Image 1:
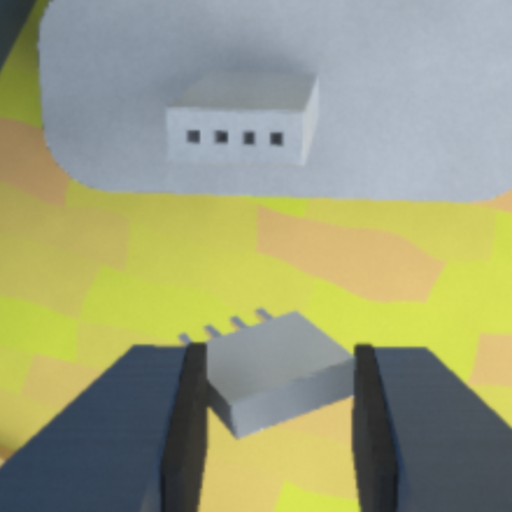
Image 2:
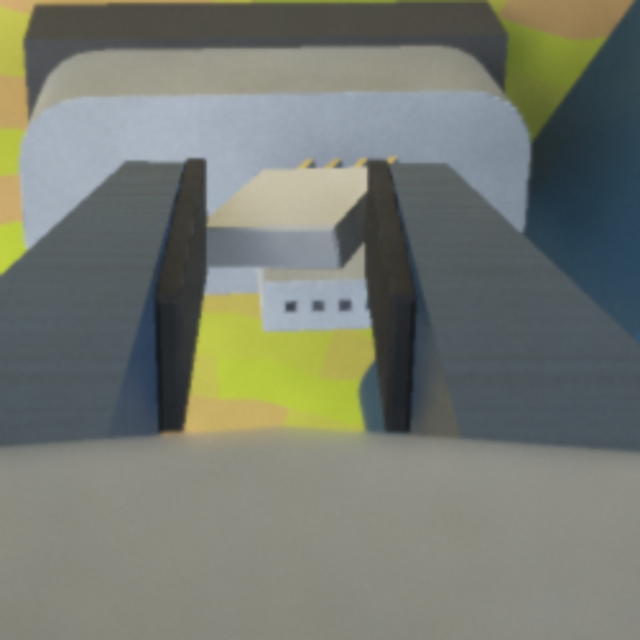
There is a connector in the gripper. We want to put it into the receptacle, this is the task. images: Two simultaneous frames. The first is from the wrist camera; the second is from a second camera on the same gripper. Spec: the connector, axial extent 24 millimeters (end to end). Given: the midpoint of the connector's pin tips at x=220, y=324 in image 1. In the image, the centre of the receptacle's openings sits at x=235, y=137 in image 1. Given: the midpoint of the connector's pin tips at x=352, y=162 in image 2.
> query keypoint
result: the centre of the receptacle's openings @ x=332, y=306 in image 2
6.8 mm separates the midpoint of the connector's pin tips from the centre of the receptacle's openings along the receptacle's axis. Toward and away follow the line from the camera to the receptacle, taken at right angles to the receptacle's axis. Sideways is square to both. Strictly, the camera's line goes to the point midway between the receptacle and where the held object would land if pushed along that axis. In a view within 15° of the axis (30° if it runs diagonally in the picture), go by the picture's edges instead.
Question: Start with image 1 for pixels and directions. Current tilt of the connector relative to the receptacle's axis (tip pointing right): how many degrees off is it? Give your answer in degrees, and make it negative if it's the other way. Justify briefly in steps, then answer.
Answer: Tip at x=220, y=324
20 mm back along its center line: x=282, y=384
If it were straight, that would be at x=196, y=389
The difference has a component of 76.2 px right
At about 9.11 px/mm, that's 76.2 / 9.11 = 8.4 mm
Its back end leans asin(8.4 / 20) = 25° that way, so its tip points left
Answer: -25
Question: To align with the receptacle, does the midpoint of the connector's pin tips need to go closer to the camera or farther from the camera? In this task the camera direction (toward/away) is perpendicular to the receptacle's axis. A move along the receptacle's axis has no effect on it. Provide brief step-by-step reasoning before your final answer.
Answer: Image 1: tip at x=220, y=324, receptacle at x=235, y=137
Image 2: tip at x=352, y=162, receptacle at x=332, y=306
Let g be the gap along the axis, d the offset away from image 1's camera, and s the offset to the right in image 1
s ≈ 8.6 mm
In image 1 it looks 20.6 mm out along the axis: 0.22 g + 0.97 d - 0.14 s = 20.6
In image 2 it looks -15.6 mm out along the axis: 0.5 g - 0.69 d - 0.53 s = -15.6
Solving: g = 6.8 mm, d = 20.9 mm
Answer: closer
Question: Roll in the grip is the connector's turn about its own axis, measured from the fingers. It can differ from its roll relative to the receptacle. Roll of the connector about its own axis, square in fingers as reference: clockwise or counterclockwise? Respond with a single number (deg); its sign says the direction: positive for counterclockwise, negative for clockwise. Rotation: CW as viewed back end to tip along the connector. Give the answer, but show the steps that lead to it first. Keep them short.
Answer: Across its tip, its midline runs from x=178, y=339 to x=262, y=310
Square in the fingers, that would run from x=177, y=330 to x=263, y=318
So it's rolled about 11° counterclockwise
Answer: 11
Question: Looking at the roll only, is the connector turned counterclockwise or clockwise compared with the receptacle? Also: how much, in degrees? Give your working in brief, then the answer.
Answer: Across its tip, its midline runs from x=178, y=339 to x=262, y=310
Matched to the receptacle, that would run from x=177, y=330 to x=263, y=318
So it's rolled about 11° counterclockwise
Answer: 11° counterclockwise
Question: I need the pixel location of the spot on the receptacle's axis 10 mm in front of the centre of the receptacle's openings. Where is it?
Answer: x=224, y=153
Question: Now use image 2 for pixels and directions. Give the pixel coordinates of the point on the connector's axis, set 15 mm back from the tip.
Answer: x=303, y=212
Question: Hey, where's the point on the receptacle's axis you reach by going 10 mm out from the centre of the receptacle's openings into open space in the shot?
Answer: x=341, y=347
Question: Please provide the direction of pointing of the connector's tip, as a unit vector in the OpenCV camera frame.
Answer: [0.37, -0.29, 0.88]
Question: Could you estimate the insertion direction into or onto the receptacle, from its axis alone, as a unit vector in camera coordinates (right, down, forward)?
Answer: [-0.10, -0.32, 0.94]
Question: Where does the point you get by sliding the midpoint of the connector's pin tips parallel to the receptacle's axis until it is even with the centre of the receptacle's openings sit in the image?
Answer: x=345, y=141
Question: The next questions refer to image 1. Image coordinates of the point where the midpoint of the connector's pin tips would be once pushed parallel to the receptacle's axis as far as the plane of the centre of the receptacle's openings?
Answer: x=227, y=306
